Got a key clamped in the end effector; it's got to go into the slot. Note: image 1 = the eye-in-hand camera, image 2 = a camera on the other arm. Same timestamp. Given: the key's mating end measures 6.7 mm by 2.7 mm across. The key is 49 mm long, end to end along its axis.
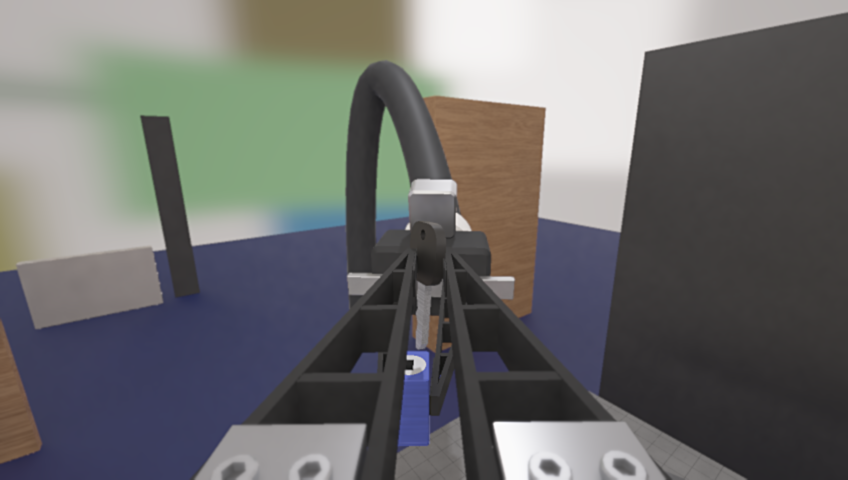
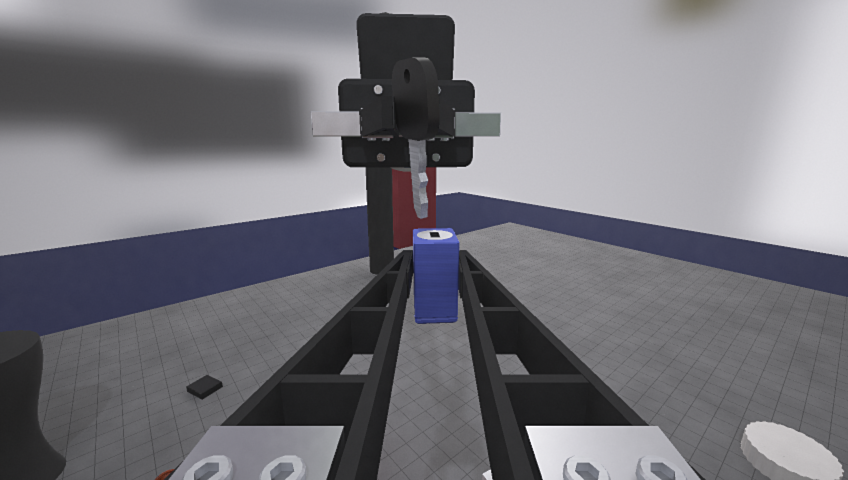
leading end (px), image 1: x=420, y=347
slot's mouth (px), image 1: x=409, y=364
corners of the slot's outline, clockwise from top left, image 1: x=405, y=359, x=414, y=359, x=413, y=370, x=404, y=370
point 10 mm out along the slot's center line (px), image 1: x=409, y=341
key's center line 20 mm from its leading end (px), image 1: x=423, y=298
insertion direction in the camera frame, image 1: [0.00, 0.97, 0.26]
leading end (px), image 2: x=422, y=217
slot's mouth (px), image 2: x=434, y=234
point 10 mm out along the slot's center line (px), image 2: x=434, y=206
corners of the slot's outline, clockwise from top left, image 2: x=429, y=232, x=438, y=232, x=440, y=237, x=430, y=237
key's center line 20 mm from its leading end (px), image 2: x=418, y=158
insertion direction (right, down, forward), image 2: [0.00, 0.96, 0.28]
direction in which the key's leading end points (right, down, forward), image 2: [0.05, 0.92, 0.39]
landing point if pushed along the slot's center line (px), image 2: x=422, y=235
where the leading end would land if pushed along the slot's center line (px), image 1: x=420, y=363
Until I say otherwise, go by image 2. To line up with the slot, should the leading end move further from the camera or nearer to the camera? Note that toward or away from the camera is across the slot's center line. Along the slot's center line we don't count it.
further
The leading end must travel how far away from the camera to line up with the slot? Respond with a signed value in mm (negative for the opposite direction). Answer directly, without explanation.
1.3
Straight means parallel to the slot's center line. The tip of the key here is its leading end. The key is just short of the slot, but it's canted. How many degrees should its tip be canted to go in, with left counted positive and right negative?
+3°
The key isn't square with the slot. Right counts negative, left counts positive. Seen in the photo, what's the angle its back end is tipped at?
3°
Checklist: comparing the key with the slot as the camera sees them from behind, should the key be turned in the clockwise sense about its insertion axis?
Yes
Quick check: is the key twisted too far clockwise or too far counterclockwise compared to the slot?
counterclockwise
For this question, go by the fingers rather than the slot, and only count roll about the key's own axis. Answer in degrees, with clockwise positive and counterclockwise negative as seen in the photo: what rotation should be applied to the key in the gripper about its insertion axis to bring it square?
+26°
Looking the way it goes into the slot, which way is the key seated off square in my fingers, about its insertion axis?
Counterclockwise
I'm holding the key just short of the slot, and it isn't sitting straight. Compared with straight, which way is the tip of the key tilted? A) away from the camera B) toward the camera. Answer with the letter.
A
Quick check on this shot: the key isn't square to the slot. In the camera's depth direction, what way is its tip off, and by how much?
Away from the camera, 7°
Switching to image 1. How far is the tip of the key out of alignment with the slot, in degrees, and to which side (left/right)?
4 degrees, left
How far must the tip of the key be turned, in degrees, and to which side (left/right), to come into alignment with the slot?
4 degrees, right
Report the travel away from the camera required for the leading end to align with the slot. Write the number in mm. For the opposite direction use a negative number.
-0.9
